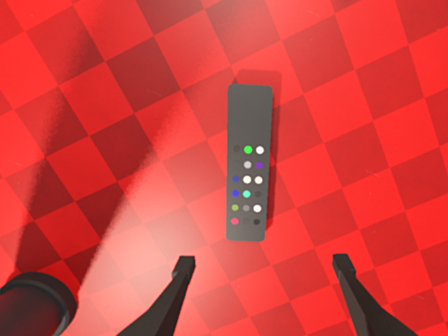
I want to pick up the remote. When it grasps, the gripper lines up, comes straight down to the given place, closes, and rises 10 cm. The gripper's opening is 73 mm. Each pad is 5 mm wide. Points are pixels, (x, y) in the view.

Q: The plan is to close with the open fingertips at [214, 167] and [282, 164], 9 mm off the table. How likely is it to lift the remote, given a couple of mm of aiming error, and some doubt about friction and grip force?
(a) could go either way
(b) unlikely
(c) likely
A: c
